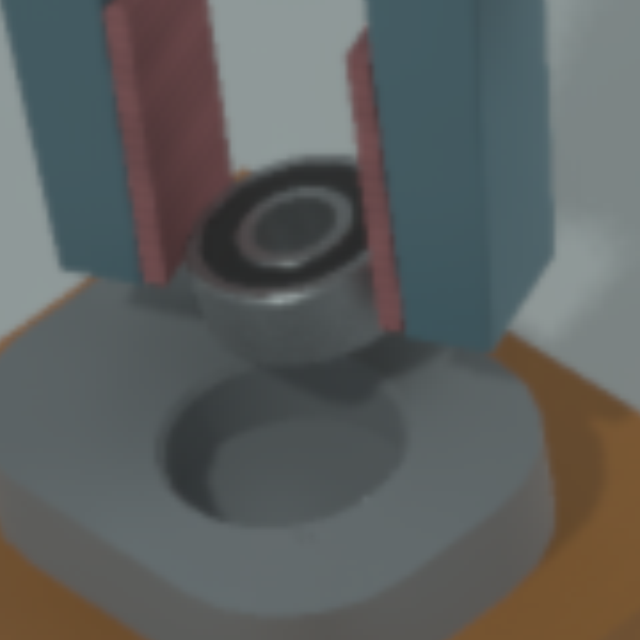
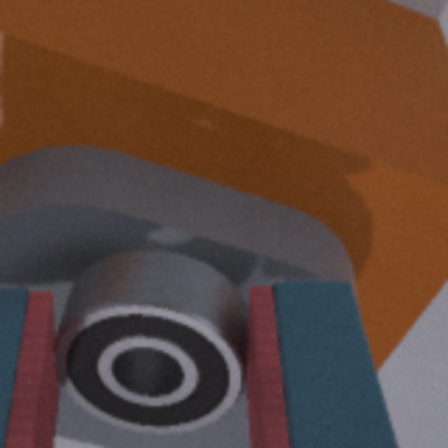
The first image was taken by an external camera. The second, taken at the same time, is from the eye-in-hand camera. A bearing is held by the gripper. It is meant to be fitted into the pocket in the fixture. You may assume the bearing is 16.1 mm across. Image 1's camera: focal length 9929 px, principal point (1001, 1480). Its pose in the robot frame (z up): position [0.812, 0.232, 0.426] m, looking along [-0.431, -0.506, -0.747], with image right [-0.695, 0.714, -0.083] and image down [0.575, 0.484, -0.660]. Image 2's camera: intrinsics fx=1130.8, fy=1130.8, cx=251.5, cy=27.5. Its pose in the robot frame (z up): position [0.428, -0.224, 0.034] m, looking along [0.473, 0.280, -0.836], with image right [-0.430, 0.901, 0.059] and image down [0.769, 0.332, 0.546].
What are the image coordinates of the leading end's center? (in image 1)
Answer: (317, 290)

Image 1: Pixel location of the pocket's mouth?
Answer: (283, 438)

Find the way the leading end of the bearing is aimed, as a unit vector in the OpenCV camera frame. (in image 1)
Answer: [0.22, 0.68, 0.70]

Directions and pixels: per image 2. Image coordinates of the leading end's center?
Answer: (158, 318)

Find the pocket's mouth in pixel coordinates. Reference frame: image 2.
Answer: (173, 356)

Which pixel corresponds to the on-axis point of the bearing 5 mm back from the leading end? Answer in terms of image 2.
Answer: (149, 363)

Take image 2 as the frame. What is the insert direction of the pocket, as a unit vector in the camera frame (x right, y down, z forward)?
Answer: [-0.06, -0.55, 0.84]

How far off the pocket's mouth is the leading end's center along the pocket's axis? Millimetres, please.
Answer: 4.6 mm

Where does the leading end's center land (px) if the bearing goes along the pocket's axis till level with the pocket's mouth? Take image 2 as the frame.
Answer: (159, 279)

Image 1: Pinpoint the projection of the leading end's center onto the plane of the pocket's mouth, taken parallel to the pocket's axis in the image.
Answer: (325, 339)

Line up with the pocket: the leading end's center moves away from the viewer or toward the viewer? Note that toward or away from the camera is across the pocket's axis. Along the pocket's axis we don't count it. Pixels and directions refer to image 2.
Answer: Away

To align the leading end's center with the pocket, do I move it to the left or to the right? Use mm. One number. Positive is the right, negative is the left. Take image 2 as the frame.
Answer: 1.3

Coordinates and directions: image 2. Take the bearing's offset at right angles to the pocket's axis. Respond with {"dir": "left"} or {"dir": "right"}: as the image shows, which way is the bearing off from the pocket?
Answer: {"dir": "left"}

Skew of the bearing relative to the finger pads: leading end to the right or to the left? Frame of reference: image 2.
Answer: Right
